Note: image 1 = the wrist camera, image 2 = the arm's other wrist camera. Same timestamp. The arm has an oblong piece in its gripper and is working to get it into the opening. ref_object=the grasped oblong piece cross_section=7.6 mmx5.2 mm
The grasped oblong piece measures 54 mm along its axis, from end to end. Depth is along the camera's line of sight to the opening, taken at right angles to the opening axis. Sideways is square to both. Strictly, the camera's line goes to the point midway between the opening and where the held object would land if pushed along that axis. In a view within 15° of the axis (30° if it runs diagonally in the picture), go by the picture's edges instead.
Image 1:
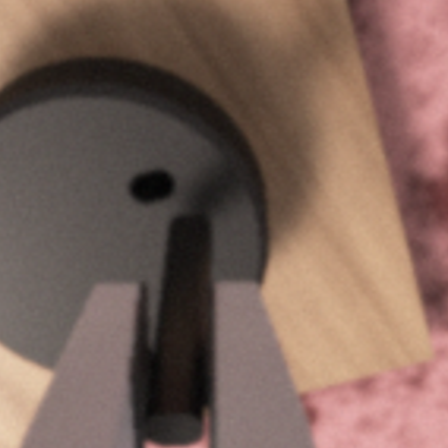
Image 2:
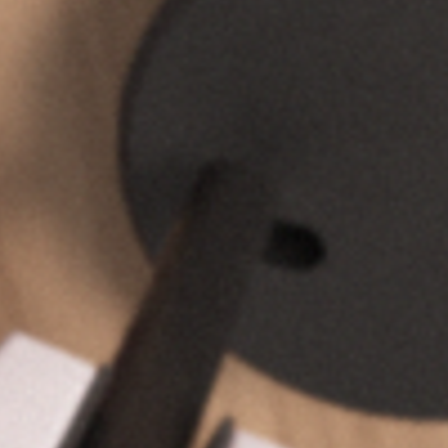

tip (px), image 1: [190, 228]
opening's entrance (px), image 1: [152, 186]
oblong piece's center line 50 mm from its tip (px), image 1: [175, 413]
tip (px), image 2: [238, 190]
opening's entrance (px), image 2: [283, 246]
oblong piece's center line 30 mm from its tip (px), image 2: [155, 396]
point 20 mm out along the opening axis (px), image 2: [241, 372]
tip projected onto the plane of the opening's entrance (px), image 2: [246, 171]
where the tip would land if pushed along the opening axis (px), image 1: [191, 218]
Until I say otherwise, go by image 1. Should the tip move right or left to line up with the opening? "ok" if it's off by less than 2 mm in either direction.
left
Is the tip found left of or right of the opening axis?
right
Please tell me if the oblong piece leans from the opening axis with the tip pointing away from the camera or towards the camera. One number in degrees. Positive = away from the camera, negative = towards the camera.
0.0
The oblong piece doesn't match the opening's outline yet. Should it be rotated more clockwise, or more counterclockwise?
It should be rotated more counterclockwise.
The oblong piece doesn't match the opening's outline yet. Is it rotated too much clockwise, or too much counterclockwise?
It's rotated too much clockwise.
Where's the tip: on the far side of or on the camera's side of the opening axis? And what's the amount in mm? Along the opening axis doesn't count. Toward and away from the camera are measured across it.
far side, 4.9 mm
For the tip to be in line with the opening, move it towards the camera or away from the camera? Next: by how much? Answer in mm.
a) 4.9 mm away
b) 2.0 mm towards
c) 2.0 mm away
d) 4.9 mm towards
d
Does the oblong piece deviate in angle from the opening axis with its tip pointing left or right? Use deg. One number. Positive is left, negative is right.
0.0
